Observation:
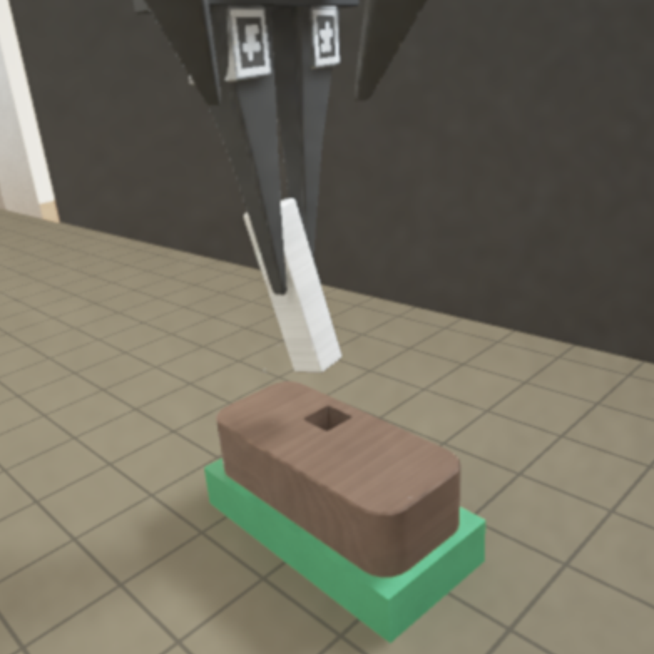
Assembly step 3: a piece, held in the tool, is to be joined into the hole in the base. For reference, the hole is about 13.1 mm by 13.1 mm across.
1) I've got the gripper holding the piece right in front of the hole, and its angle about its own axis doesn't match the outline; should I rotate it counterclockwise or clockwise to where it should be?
Rotate it 10° clockwise.
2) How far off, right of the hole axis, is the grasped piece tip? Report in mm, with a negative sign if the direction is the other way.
-2
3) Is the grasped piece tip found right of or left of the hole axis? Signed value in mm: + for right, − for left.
-2
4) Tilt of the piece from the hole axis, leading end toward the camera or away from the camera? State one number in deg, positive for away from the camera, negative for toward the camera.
-4
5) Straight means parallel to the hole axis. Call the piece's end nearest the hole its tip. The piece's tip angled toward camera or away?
toward
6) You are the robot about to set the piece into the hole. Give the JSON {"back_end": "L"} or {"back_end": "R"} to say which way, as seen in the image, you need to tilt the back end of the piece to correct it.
{"back_end": "R"}
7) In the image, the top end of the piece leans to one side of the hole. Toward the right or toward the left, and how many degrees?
Toward the left, 12°
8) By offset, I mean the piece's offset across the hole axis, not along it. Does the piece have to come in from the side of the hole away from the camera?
Yes
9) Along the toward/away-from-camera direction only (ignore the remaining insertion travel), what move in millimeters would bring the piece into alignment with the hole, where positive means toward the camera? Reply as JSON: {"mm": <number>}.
{"mm": 2}
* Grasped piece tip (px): (318,365)
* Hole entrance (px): (327,417)
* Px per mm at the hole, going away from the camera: 1.5
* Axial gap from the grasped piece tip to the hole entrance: 20 mm
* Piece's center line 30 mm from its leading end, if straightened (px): (311,282)
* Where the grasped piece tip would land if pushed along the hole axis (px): (322,415)
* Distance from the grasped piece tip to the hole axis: 2 mm
